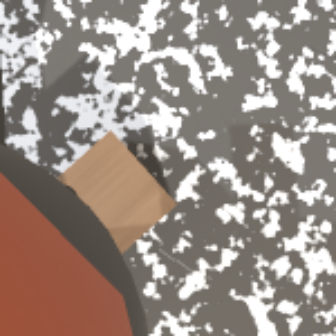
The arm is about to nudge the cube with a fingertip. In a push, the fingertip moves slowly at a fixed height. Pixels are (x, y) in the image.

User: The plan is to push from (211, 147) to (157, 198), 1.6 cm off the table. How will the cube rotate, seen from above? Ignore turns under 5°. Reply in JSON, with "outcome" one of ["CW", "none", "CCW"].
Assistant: {"outcome": "CW"}
